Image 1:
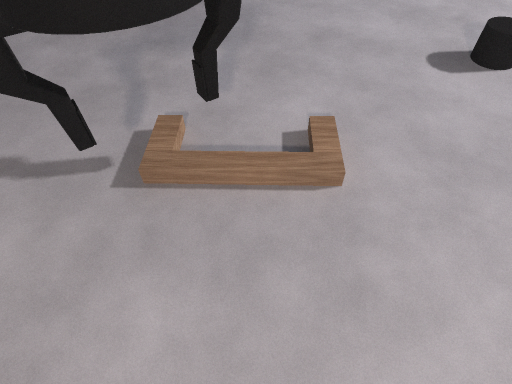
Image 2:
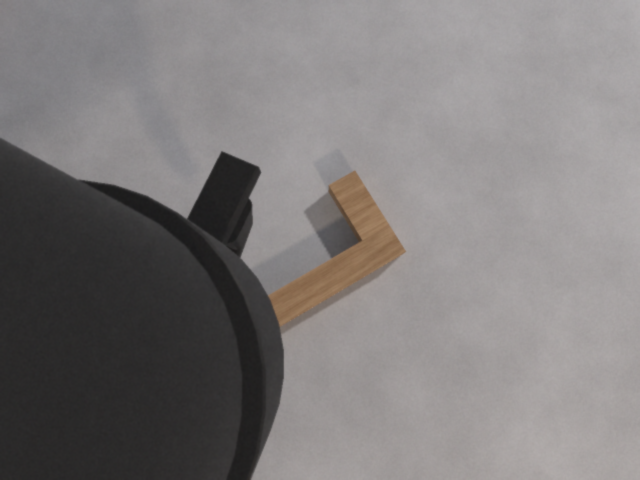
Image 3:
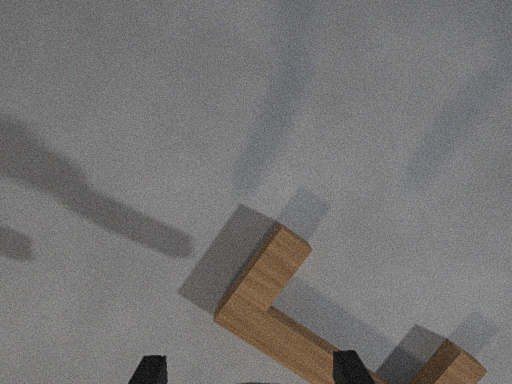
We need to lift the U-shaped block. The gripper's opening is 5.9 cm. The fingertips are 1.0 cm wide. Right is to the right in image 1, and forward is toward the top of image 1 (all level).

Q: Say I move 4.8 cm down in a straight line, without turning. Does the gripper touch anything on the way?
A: Yes.
